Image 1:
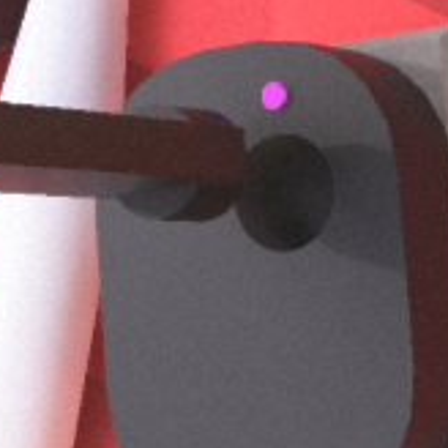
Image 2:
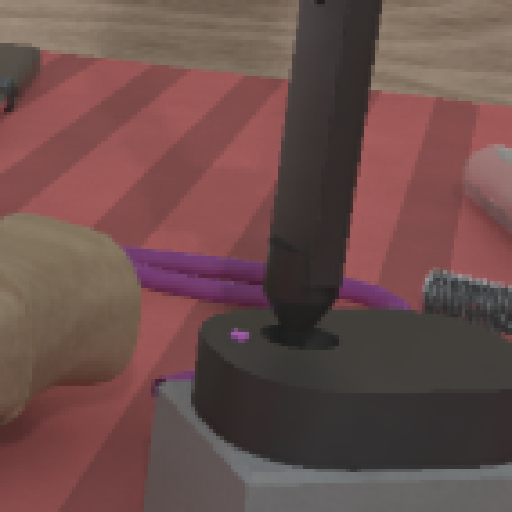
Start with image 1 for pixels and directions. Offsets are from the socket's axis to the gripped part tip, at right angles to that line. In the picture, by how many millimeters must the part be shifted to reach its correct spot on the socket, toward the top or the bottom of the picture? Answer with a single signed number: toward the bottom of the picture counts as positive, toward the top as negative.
+1.5 mm

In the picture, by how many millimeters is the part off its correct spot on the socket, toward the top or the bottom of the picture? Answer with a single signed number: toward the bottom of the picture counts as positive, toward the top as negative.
-1.5 mm

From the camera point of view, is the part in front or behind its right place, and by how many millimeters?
Behind, 3.3 mm

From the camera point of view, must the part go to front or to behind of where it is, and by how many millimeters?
To front, 3.3 mm
